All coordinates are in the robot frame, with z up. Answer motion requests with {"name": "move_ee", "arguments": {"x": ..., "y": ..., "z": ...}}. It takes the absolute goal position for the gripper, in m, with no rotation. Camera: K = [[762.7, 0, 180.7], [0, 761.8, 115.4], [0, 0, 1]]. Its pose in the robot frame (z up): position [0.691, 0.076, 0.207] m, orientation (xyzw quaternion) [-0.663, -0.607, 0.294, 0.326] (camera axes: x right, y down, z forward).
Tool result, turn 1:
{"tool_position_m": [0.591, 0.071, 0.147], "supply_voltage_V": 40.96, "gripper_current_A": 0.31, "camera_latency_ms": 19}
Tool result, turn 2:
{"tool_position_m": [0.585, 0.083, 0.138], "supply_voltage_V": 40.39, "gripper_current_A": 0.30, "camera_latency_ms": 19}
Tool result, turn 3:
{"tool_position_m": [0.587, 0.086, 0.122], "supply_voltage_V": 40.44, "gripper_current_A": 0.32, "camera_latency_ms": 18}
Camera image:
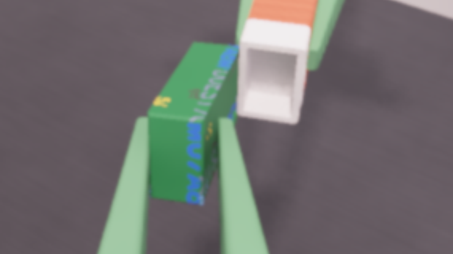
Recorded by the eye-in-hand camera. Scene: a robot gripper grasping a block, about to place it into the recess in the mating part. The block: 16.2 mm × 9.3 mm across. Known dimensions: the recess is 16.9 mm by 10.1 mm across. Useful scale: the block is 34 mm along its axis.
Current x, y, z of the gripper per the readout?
[0.587, 0.086, 0.122]
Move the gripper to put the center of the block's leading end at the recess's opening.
{"name": "move_ee", "arguments": {"x": 0.588, "y": 0.097, "z": 0.122}}
